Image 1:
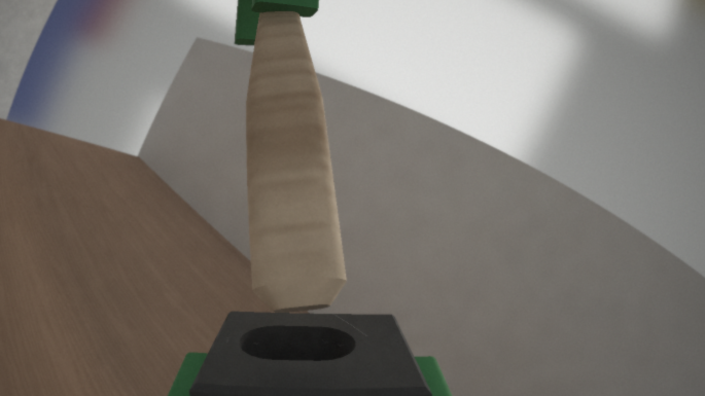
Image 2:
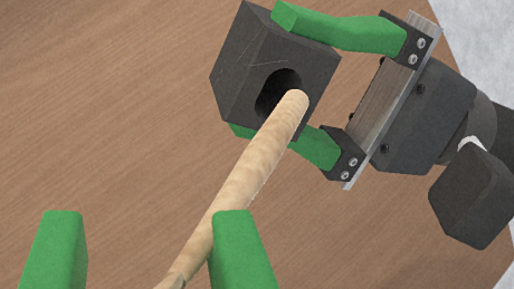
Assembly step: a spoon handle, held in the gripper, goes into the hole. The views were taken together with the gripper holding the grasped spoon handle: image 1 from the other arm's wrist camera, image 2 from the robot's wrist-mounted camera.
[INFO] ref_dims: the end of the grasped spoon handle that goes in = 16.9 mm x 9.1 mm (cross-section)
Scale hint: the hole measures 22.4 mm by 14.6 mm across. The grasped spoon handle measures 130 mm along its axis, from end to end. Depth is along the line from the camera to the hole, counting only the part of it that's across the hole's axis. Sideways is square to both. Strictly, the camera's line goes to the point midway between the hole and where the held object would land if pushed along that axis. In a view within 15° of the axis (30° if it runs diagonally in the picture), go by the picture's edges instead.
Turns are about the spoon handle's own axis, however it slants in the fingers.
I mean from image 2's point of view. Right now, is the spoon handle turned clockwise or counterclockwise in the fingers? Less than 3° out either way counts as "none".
Clockwise
